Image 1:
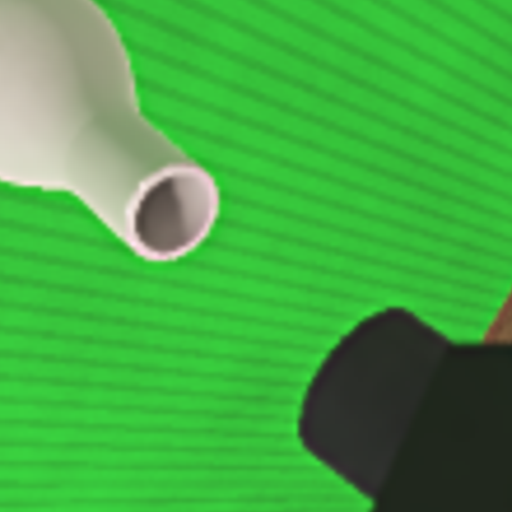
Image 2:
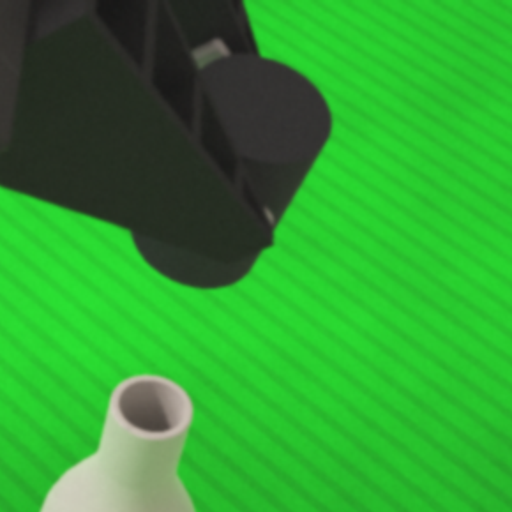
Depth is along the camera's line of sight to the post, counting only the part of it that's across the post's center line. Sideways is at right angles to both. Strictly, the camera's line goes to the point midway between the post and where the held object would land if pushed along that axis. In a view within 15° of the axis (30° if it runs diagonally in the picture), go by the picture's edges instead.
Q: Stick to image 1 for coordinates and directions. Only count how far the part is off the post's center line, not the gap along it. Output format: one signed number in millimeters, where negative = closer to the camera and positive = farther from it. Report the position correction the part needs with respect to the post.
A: 1.2
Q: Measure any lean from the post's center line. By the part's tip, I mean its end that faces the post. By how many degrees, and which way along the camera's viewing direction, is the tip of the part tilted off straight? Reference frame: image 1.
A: 7° toward the camera
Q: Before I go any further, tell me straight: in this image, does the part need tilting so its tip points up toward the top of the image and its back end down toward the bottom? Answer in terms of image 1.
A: Yes
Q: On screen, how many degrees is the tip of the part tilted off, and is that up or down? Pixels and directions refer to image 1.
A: 6°, down
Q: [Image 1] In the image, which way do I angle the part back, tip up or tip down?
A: Tip up
